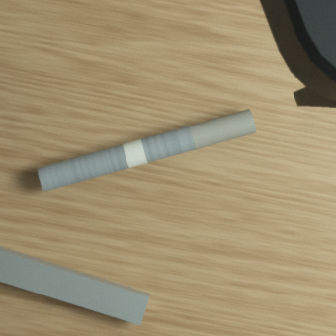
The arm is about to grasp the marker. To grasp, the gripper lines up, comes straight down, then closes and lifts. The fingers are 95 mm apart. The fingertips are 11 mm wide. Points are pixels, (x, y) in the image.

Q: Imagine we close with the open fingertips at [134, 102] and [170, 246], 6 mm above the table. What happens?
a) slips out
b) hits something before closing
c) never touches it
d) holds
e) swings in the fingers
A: d
